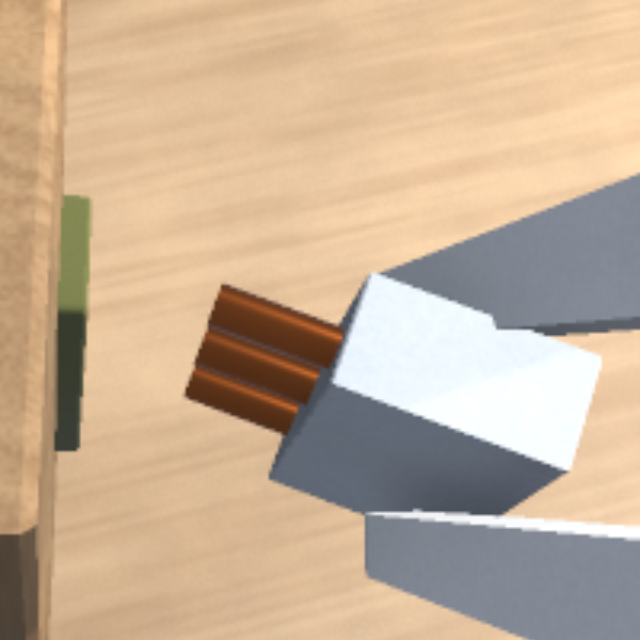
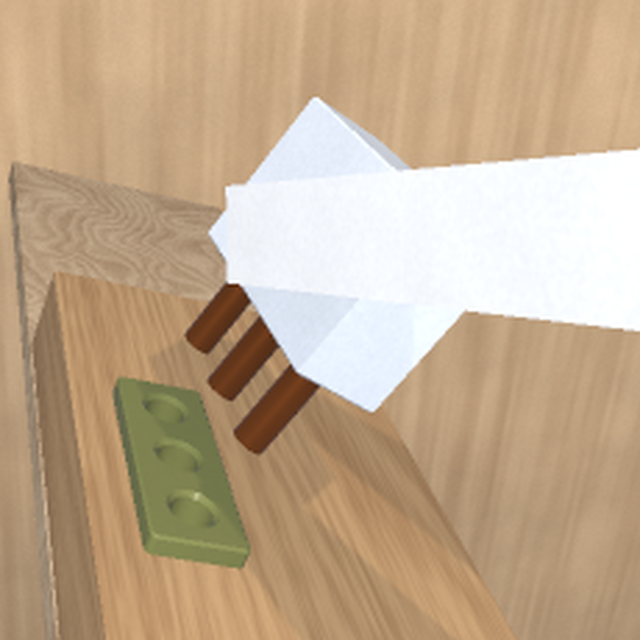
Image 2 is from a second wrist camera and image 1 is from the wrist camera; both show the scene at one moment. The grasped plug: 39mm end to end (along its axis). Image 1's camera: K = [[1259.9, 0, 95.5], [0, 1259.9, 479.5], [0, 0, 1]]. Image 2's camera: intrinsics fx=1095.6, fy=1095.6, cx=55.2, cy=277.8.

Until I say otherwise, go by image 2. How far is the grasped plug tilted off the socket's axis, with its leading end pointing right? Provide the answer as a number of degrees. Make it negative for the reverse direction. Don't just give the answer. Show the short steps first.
Leading end at (220, 389)
30 mm back along its center line: (359, 223)
If it were straight, that would be at (297, 199)
The difference has a component of 68.0 px right
At about 7.86 px/mm, that's 68.0 / 7.86 = 8.7 mm
Its rear end leans asin(8.7 / 30) = 17° that way, so its leading end points left
Final answer: -17

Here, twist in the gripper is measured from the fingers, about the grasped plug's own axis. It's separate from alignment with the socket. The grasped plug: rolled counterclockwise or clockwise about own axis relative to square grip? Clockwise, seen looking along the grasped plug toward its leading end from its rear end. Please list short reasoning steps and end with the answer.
Across its leading end, its midline runs from (209, 383) to (232, 395)
Square in the fingers, that would run from (211, 386) to (230, 392)
So it's rolled about 19° clockwise
Final answer: clockwise

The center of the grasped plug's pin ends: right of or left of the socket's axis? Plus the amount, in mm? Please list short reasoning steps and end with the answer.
Leading end at (220, 389), socket at (178, 454)
Gap along the axis ≈ 13.5 mm
Pushed straight in, it lands at (190, 464)
Its miss has a component of 14.5 px right
Scale that way ≈ 6.92 px/mm
Offset = 14.5 / 6.92 = 2.1 mm
Final answer: 2.1 mm right

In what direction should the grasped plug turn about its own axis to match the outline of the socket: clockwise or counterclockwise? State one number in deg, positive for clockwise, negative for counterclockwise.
6

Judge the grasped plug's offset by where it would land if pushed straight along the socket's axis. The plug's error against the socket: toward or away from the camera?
Toward

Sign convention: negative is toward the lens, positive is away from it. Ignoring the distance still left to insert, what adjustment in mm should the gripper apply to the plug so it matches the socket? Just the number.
1.3

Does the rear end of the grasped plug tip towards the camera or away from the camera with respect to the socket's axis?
away

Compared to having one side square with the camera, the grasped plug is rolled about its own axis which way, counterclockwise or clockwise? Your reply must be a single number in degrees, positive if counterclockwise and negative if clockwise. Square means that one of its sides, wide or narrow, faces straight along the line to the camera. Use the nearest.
36
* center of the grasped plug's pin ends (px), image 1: (201, 344)
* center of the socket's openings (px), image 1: (84, 336)
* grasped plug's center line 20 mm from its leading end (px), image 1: (364, 405)
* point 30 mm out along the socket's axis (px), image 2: (247, 280)
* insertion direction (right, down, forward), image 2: [-0.26, 0.86, 0.44]
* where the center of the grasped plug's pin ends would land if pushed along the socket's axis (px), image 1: (84, 339)

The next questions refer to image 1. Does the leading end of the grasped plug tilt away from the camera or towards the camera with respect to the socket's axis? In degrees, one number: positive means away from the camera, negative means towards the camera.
7

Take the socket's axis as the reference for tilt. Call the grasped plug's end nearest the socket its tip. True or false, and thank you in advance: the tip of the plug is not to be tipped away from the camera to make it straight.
True
